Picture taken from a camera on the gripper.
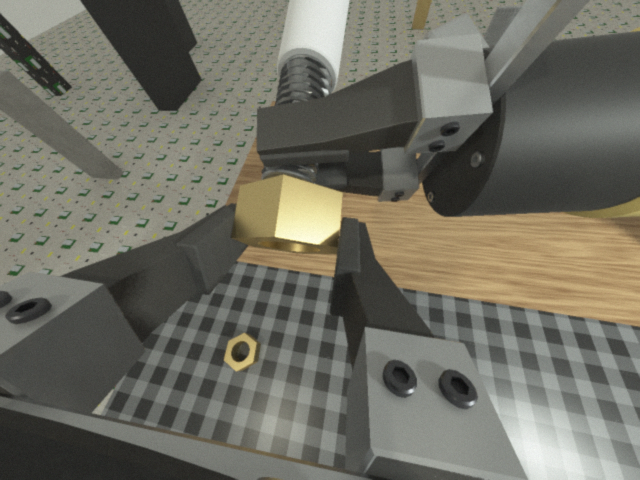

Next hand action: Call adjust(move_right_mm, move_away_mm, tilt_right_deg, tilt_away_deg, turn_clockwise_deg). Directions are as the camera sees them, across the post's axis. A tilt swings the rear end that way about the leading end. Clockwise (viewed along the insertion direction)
adjust(-3.9, 1.1, -2, 2, 0)

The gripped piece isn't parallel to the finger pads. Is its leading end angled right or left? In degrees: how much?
Left, 3°
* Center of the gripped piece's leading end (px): (295, 199)
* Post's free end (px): (288, 185)
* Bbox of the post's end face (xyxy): [262, 174, 313, 195]
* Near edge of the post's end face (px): (289, 175)
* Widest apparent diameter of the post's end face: 52 px
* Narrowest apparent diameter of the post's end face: 18 px
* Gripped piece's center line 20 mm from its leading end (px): (289, 246)
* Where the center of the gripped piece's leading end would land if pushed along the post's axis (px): (297, 186)
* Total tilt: 3°
